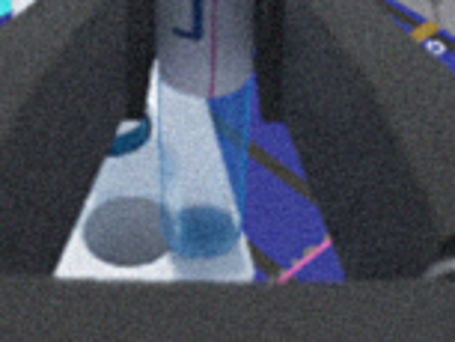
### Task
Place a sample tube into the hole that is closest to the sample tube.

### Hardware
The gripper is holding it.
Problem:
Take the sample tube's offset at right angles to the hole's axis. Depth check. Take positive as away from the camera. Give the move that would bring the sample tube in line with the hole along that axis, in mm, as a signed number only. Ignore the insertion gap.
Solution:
+2

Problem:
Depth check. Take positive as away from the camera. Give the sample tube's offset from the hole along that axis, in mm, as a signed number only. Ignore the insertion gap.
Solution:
-2

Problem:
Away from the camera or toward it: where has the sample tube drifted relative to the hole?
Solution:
Toward it

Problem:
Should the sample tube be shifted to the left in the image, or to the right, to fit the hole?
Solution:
It should be shifted to the left.

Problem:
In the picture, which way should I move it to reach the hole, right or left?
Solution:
left

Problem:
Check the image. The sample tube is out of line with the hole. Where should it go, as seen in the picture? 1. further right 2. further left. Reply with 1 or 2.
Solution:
2
